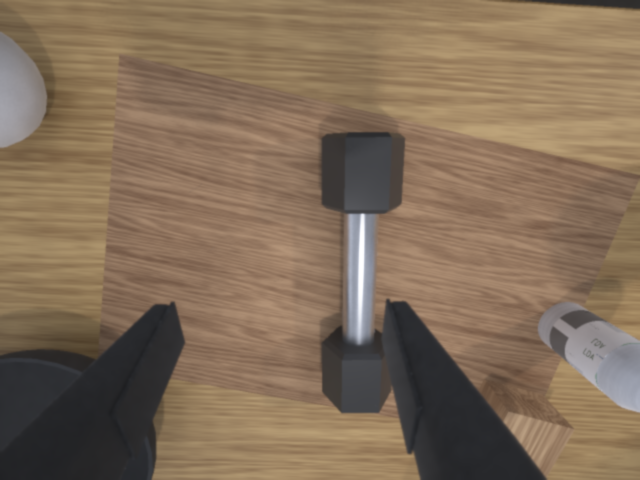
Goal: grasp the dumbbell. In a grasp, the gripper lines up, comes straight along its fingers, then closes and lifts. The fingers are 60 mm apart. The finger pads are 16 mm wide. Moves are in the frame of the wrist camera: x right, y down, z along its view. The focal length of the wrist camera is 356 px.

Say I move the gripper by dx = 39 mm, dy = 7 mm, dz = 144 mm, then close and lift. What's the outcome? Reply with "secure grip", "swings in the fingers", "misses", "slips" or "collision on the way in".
slips
